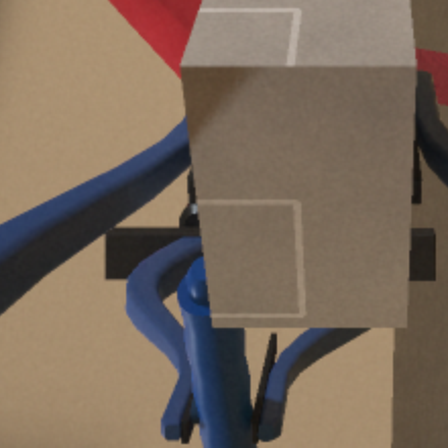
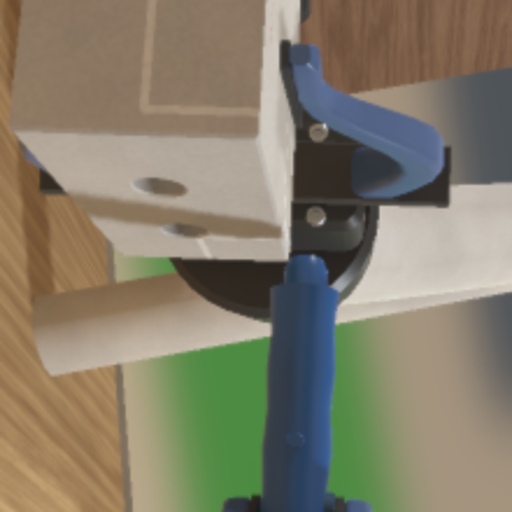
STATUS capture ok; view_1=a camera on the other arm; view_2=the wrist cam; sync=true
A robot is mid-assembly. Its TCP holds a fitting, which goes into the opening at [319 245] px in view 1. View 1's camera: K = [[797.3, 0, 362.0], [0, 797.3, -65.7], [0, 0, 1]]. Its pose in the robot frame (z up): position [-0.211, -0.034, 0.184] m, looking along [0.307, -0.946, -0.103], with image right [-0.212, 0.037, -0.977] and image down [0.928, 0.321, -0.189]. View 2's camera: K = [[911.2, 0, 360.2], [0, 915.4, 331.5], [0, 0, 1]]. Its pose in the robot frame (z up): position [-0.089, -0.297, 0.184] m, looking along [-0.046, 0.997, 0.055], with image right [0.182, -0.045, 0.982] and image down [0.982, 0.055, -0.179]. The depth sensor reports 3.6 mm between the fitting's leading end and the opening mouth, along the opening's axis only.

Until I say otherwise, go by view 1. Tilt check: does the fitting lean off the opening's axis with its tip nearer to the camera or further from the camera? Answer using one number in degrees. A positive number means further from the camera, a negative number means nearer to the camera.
0
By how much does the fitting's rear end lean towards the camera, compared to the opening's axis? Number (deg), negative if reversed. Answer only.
0
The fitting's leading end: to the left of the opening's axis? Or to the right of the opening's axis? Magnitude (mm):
left, 20.0 mm
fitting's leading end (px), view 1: (205, 267)
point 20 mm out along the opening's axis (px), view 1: (322, 322)
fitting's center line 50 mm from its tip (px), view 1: (229, 442)
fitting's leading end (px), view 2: (306, 259)
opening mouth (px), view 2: (184, 231)
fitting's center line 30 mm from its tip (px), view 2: (296, 443)
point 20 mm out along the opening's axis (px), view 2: (176, 352)
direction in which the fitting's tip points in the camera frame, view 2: [0.04, -0.98, 0.19]
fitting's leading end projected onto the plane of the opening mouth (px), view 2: (307, 238)
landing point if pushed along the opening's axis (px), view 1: (203, 252)
